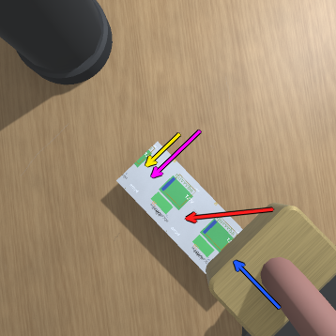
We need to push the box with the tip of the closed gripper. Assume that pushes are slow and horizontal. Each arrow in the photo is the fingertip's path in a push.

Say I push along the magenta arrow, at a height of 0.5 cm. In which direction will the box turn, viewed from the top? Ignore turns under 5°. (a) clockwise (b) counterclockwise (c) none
b
